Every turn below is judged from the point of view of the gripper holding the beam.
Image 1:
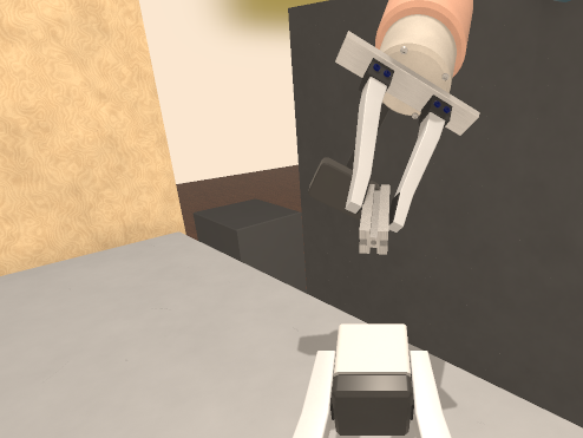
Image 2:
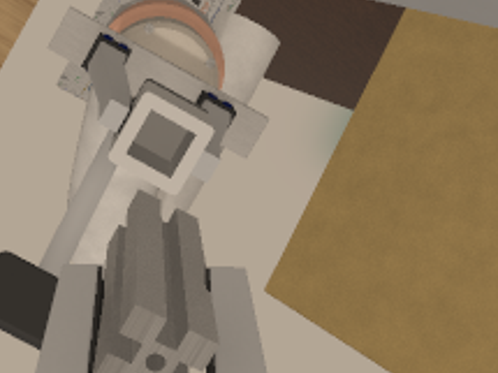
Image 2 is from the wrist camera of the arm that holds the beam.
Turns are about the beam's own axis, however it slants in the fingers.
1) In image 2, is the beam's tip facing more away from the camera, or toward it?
Away

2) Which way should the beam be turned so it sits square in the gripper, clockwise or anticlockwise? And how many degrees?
Anticlockwise, 27.3 degrees

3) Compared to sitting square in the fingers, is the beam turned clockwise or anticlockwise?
Clockwise
